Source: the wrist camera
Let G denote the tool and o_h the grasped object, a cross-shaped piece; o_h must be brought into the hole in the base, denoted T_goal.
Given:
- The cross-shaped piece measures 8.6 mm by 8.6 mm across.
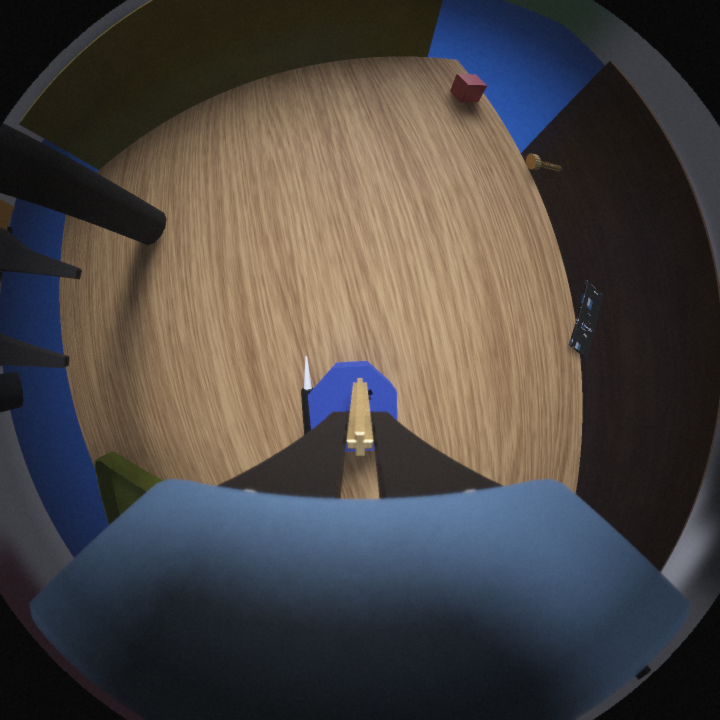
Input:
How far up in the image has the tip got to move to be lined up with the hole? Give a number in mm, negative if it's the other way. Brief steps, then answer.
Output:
Tip at [360, 384], hole at [365, 394]
Gap along the axis ≈ 9.4 mm
Pushed straight in, it lands at [359, 382]
Its miss has a component of 12.5 px up in the image
Scale that way ≈ 1.46 px/mm
Offset = 12.5 / 1.46 = 8.6 mm
So: -8.6

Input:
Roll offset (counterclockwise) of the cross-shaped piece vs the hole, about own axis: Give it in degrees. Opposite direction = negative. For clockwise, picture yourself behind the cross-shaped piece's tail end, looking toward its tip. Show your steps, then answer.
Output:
Across its tip, its midline runs from [353, 384] to [366, 384]
Matched to the hole, that would run from [354, 387] to [365, 382]
So it's rolled about 26° clockwise
So: -26

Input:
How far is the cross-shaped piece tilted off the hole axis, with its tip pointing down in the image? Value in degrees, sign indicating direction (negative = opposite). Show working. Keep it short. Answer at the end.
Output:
Tip at [360, 384]
50 mm back along its center line: [360, 410]
If it were straight, that would be at [360, 404]
The difference has a component of 5.7 px down in the image
At about 2.14 px/mm, that's 5.7 / 2.14 = 2.7 mm
Its tail end leans asin(2.7 / 50) = 3° that way, so its tip points up in the image
So: -3
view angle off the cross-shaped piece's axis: 13 degrees
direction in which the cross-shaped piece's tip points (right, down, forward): [0.00, -0.14, 0.99]
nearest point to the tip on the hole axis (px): [366, 397]
